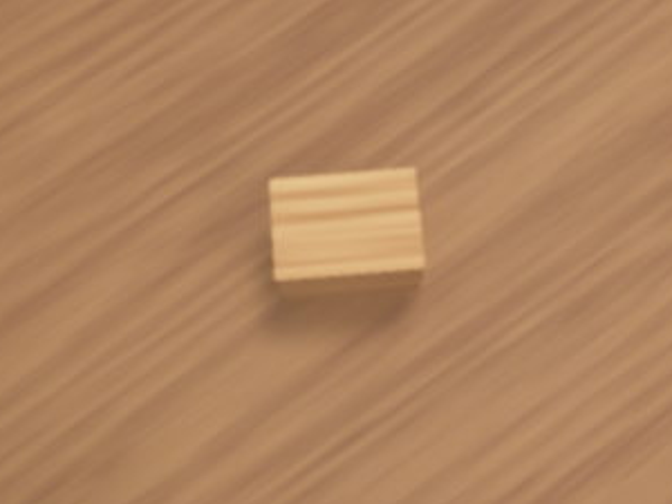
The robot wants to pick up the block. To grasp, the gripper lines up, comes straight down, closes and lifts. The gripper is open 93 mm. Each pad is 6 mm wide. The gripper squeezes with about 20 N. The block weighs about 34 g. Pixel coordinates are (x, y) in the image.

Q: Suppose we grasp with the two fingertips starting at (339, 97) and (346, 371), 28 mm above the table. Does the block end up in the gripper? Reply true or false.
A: true
